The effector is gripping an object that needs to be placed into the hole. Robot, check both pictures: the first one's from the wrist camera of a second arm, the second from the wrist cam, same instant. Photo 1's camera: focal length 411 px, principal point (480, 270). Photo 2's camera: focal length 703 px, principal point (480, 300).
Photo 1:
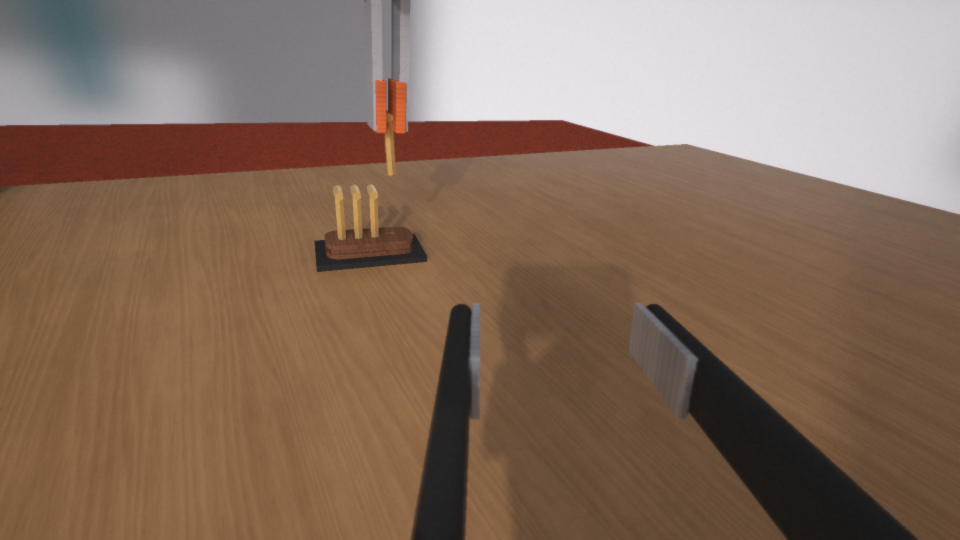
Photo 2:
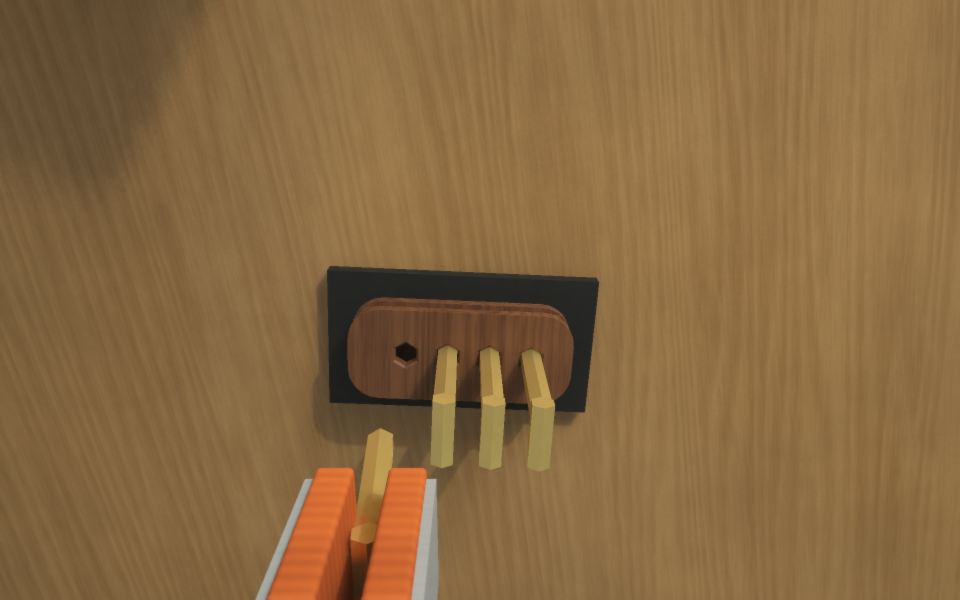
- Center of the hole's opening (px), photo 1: (390, 234)
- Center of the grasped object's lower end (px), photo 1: (391, 174)
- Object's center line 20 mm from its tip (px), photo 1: (389, 145)
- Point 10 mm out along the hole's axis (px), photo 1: (390, 221)
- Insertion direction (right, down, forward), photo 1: [-0.09, 0.87, 0.48]
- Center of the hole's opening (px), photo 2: (405, 355)
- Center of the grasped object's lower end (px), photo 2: (380, 440)
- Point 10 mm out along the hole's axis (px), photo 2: (402, 370)
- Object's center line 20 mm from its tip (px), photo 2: (375, 489)
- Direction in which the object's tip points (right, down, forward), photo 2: [-0.08, -0.26, 0.96]
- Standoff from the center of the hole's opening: 45 mm
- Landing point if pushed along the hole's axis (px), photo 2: (400, 357)
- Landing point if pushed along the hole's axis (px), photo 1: (392, 233)
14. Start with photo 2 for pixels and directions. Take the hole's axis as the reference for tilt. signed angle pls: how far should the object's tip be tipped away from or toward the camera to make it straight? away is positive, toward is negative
-4°
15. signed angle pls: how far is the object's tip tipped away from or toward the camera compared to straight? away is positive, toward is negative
+4°
